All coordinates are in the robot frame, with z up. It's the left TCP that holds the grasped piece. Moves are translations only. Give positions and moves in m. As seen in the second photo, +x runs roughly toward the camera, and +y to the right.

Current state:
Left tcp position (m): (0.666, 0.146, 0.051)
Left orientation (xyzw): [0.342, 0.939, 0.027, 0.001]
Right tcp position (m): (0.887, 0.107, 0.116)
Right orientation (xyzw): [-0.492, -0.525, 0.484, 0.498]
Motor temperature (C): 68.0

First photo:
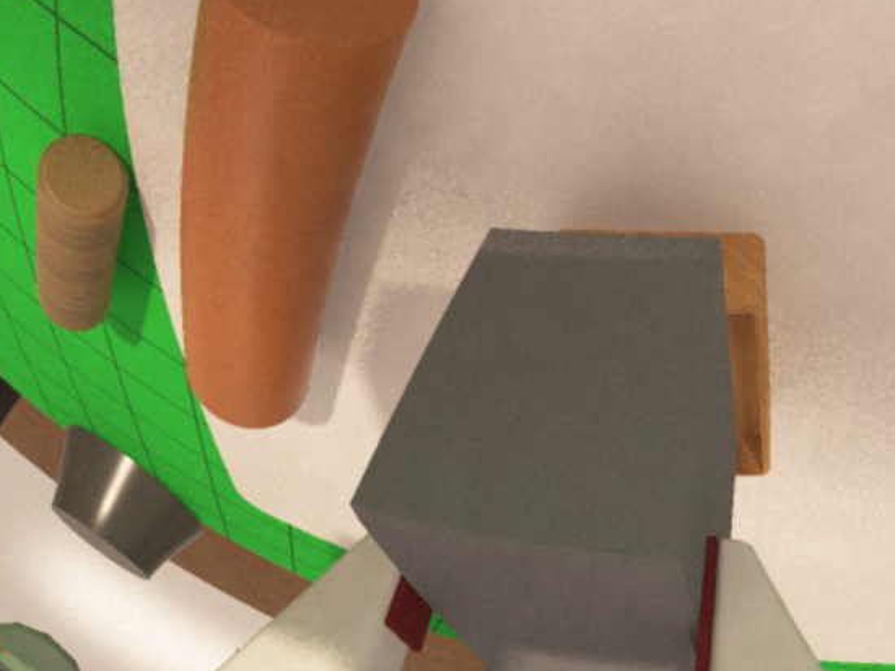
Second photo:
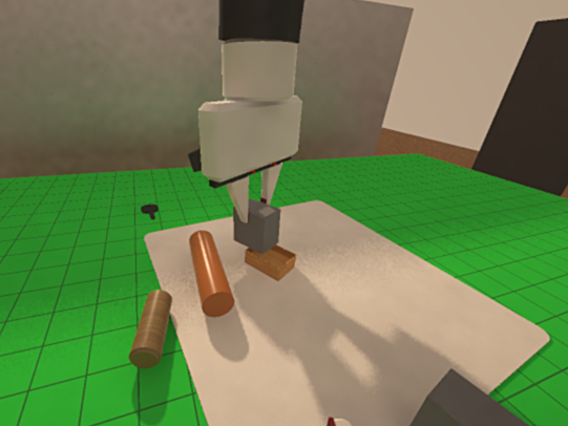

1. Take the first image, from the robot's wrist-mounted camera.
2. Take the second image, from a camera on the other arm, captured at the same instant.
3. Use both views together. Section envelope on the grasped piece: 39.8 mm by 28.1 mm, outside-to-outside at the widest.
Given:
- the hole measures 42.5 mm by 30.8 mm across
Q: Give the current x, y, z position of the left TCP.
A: (0.666, 0.146, 0.051)
